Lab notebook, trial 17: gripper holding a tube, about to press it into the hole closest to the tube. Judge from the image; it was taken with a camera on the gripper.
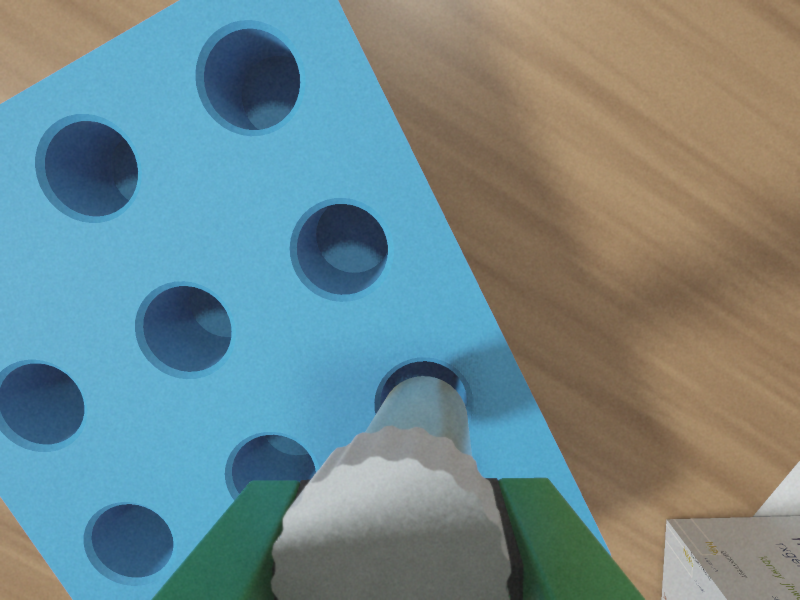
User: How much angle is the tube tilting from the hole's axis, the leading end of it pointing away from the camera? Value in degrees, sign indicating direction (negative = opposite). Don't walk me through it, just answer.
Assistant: +11
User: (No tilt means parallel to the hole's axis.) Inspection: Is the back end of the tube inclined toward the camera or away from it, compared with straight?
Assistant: The back end is inclined 11° toward the camera.
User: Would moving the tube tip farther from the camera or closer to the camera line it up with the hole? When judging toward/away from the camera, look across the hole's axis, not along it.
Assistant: farther
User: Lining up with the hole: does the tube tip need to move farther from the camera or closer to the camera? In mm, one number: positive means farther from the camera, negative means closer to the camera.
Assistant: +1.8
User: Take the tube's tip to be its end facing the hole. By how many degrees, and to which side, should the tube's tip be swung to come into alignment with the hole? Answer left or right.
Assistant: 4 degrees, left
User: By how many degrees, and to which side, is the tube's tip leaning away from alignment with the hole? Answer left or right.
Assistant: 4 degrees, right
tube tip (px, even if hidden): (424,418)
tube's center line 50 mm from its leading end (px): (405,501)
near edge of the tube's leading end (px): (421,379)
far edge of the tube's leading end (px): (426,457)
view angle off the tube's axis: 12°
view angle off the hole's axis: 22°
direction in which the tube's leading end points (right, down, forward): [0.09, -0.01, 1.00]
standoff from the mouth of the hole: 12.1 mm
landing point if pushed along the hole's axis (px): (422,397)
